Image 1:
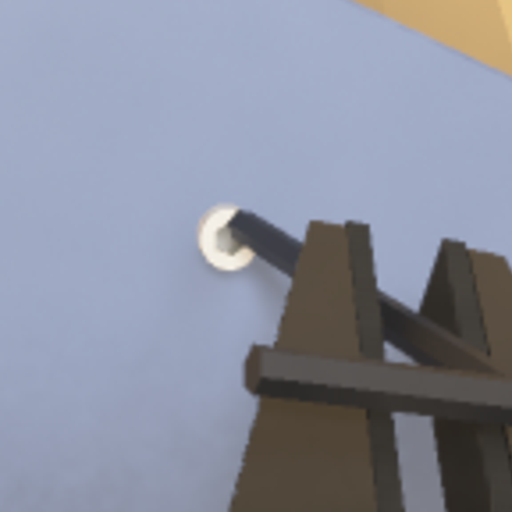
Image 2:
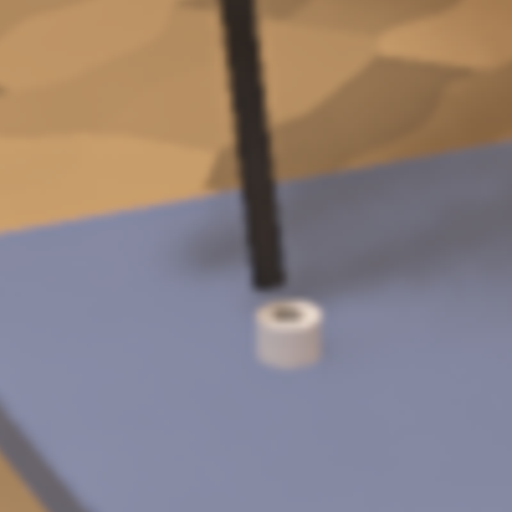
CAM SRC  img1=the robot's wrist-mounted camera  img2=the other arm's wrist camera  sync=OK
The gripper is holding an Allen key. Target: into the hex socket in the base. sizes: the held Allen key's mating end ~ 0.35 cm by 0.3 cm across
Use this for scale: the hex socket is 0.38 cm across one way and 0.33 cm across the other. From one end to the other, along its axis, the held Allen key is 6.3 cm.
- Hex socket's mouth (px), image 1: x=229, y=239
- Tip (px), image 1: x=241, y=224
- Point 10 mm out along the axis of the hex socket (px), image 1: x=241, y=252
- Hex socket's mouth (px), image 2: x=288, y=315
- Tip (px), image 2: x=269, y=288
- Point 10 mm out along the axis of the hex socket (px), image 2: x=288, y=219
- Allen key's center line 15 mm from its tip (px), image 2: x=252, y=133
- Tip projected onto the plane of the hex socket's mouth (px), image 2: x=269, y=319
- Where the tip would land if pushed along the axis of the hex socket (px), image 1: x=237, y=220

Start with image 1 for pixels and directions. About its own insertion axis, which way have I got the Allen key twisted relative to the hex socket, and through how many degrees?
Counterclockwise, through 14.2 degrees.

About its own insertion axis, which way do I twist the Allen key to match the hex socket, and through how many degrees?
Clockwise, through 14.2 degrees.

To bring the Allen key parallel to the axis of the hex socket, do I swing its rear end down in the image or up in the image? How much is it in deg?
5.0° up

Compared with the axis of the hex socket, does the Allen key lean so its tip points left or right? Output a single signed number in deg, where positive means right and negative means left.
-12.4

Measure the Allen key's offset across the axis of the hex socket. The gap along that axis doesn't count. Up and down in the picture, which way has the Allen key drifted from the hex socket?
Up
